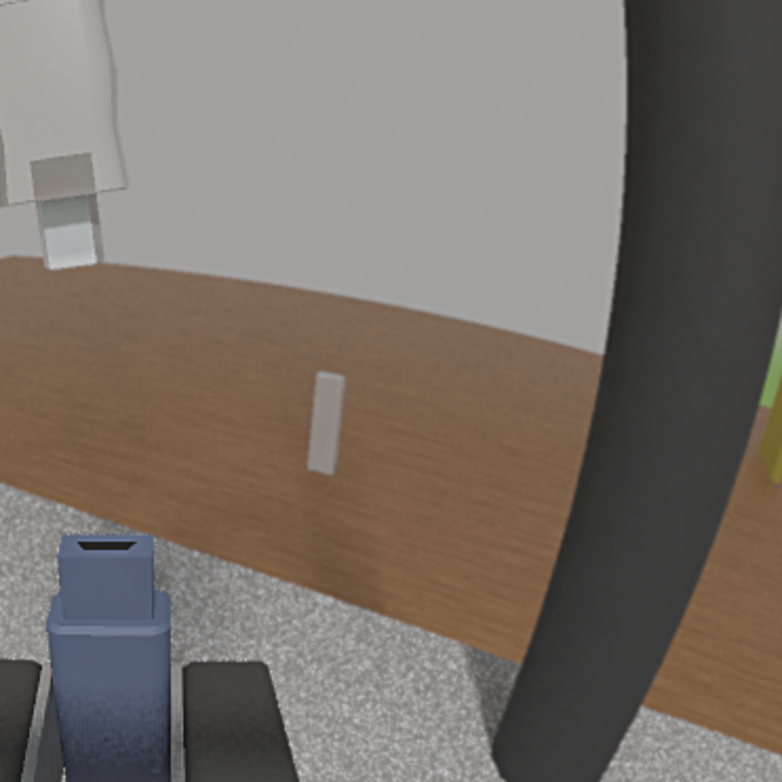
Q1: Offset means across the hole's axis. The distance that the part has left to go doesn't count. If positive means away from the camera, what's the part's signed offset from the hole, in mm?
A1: +0.6 mm
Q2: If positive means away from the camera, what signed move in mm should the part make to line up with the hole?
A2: -0.6 mm
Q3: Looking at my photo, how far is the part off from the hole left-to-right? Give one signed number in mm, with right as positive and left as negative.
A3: -1.6 mm
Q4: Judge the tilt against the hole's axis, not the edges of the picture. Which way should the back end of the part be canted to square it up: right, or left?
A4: It should be canted right.
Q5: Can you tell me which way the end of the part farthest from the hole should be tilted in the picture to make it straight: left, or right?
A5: Right
